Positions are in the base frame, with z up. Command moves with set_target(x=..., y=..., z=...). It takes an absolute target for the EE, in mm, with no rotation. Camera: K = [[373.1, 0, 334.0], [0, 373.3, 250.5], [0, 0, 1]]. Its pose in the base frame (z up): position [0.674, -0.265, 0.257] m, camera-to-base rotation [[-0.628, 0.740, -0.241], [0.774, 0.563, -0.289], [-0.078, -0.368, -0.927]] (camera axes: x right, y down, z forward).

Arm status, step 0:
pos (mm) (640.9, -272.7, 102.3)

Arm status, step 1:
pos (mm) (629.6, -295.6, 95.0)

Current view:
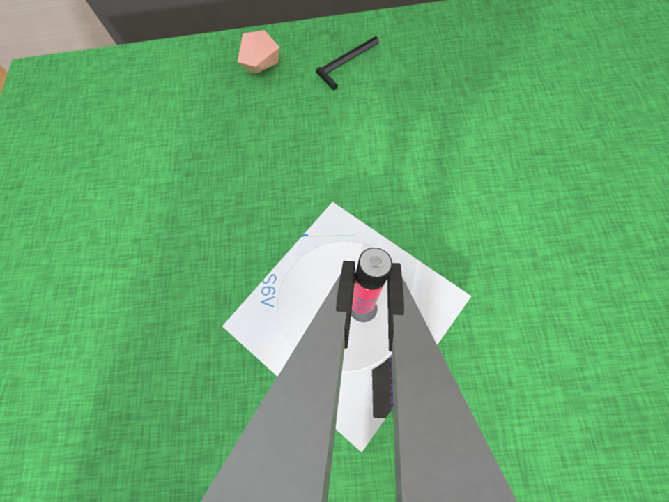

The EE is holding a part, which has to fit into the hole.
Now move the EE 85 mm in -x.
set_target(x=544.6, y=-295.6, z=95.0)

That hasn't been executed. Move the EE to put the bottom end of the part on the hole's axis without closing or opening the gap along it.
set_target(x=628.9, y=-295.4, z=95.0)
